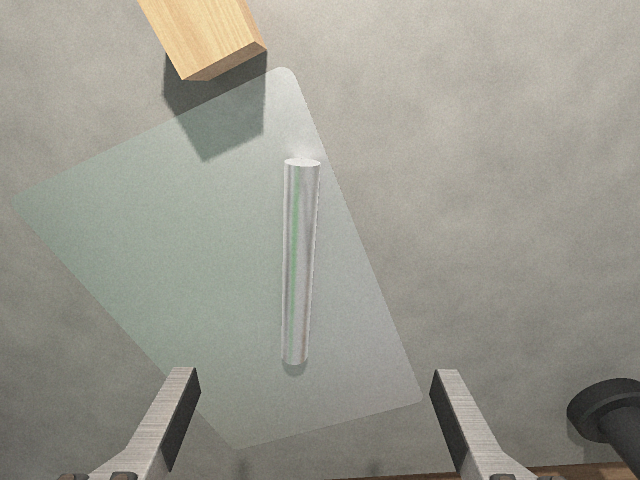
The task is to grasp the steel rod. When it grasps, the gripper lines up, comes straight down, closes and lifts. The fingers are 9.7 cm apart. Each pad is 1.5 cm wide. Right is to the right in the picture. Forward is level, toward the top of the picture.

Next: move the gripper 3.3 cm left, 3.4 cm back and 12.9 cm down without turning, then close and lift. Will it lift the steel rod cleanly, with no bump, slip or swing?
No

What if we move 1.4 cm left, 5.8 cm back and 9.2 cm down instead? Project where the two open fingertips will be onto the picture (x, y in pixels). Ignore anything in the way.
(235, 329) and (362, 331)

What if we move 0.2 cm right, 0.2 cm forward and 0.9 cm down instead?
(210, 359) and (431, 360)

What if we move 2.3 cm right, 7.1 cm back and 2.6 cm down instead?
(274, 426) and (437, 427)

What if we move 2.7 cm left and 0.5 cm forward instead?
(130, 372) and (368, 374)

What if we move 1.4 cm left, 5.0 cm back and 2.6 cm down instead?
(204, 403) and (377, 404)

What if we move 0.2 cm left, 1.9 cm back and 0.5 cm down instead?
(205, 398) and (417, 399)

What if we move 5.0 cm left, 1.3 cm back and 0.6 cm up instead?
(78, 415) and (312, 417)

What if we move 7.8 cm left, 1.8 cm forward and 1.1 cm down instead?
(14, 329) and (246, 331)
